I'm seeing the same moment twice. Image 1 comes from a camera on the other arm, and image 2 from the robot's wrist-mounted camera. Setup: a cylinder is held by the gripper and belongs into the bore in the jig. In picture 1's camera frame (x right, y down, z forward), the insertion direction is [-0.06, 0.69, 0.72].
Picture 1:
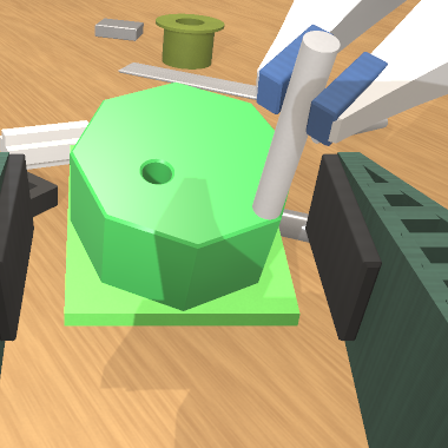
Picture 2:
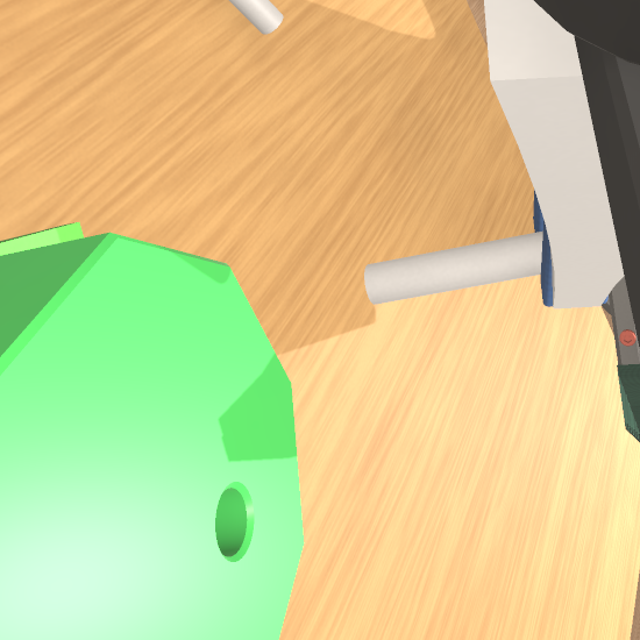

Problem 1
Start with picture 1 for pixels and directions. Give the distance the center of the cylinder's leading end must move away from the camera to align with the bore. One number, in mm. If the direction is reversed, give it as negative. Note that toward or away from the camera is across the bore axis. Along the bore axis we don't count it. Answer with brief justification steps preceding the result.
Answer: Picture 1: leading end at (266, 208), bore at (157, 171)
Picture 2: leading end at (371, 284), bore at (235, 521)
Let g be the gap along the axis, d the offset away from picture 1's camera, and s the offset to the right in picture 1
s ≈ 31.2 mm
In picture 1 it looks -5.5 mm out along the axis: 0.69 g + 0.72 d - 0.08 s = -5.5
In picture 2 it looks 22.7 mm out along the axis: 0.87 g - 0.49 d - 0.12 s = 22.7
Solving: g = 18.2 mm, d = -21.6 mm
Final answer: 21.6

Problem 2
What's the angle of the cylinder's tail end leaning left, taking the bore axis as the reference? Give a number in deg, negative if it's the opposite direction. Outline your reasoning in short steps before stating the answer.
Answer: Leading end at (266, 208)
50 mm back along its center line: (320, 44)
If it were straight, that would be at (321, 44)
The difference has a component of 0.8 px left
At about 5.21 px/mm, that's 0.8 / 5.21 = 0.2 mm
Its tail end leans asin(0.2 / 50) = 0° that way
Final answer: 0

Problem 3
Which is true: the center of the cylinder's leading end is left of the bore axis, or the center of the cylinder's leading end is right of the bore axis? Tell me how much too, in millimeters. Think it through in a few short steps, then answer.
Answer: Leading end at (266, 208), bore at (157, 171)
Gap along the axis ≈ 18.3 mm
Pushed straight in, it lands at (252, 251)
Its miss has a component of 110.0 px right
Scale that way ≈ 3.52 px/mm
Offset = 110.0 / 3.52 = 31.2 mm
Final answer: 31.2 mm right

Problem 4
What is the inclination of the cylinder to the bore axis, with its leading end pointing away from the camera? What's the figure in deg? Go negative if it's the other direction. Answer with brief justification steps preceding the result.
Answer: If it were straight, the cylinder would be seen about 43° from end-on
It's seen about 42° from end-on
Its tail end leans 43 - 42 = 1° towards the camera, so its leading end points away from the camera
Final answer: 1
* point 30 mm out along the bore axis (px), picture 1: (167, 94)
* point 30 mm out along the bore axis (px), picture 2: (434, 492)
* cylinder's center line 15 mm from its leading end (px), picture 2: (452, 269)
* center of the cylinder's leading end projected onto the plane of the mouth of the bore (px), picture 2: (276, 302)

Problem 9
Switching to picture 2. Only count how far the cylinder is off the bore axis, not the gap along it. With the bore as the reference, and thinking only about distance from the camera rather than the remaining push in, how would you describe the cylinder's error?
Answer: Further from the camera than the target
